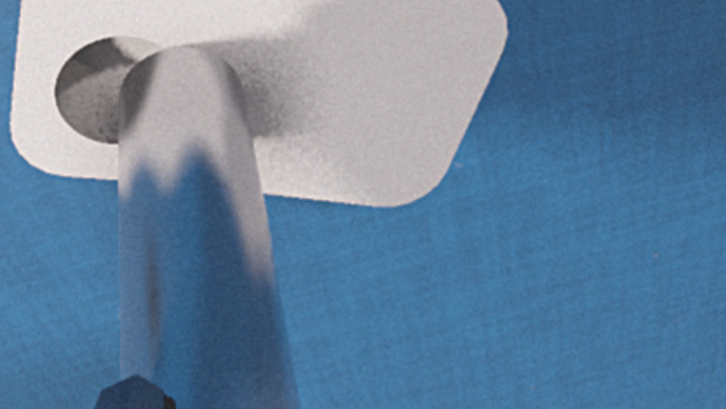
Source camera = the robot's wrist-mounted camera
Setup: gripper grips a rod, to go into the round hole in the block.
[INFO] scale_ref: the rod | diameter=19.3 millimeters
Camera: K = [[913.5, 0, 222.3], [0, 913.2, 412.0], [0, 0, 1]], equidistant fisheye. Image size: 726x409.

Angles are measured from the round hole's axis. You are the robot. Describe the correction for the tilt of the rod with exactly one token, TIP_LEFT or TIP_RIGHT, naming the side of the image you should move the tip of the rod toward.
TIP_LEFT

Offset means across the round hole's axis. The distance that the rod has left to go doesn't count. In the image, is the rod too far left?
No

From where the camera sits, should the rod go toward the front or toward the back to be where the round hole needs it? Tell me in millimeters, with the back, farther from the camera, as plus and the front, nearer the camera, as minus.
-2.4 mm

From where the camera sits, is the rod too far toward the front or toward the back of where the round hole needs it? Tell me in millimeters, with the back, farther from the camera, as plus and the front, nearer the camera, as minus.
+2.4 mm
